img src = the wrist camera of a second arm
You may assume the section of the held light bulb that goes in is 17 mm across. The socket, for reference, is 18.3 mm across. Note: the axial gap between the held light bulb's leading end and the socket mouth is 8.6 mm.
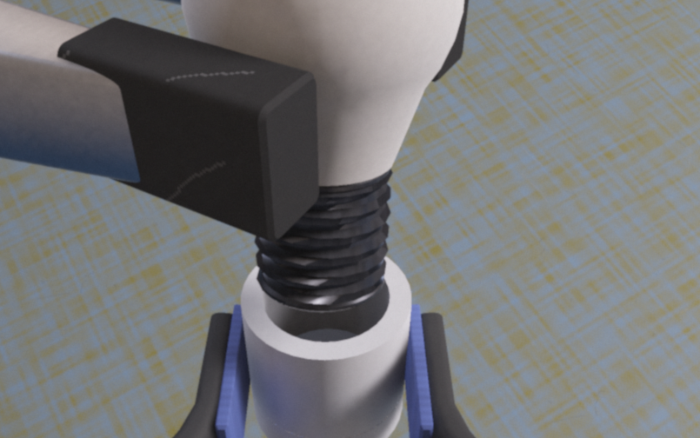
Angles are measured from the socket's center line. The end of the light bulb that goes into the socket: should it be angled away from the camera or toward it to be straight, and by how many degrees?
Away from the camera, 12°
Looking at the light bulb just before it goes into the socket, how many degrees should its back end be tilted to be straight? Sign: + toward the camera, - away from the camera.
+12°
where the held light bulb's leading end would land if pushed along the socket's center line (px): (322, 325)
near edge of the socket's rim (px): (327, 342)
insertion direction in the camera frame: [0.00, 0.75, 0.66]
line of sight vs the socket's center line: 46°
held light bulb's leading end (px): (321, 279)
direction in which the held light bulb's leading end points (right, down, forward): [-0.02, 0.87, 0.49]
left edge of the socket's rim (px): (262, 296)
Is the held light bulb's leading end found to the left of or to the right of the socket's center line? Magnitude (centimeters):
0.1 cm left
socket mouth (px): (326, 294)
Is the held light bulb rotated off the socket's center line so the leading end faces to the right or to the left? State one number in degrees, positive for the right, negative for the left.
-1
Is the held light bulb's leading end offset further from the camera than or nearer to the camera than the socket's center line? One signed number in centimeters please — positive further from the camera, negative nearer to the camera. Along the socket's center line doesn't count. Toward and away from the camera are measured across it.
-0.6
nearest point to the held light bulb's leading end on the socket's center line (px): (325, 249)
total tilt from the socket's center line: 12°
